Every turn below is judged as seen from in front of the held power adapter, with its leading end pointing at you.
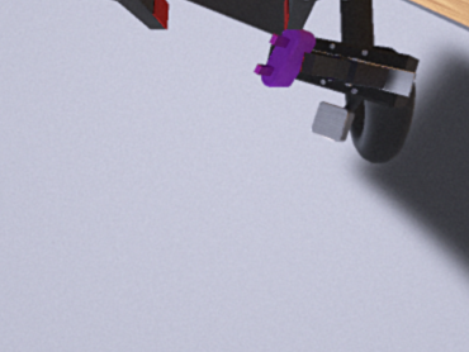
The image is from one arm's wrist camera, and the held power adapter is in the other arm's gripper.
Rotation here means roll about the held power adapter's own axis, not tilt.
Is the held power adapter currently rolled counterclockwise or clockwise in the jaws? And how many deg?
19° clockwise
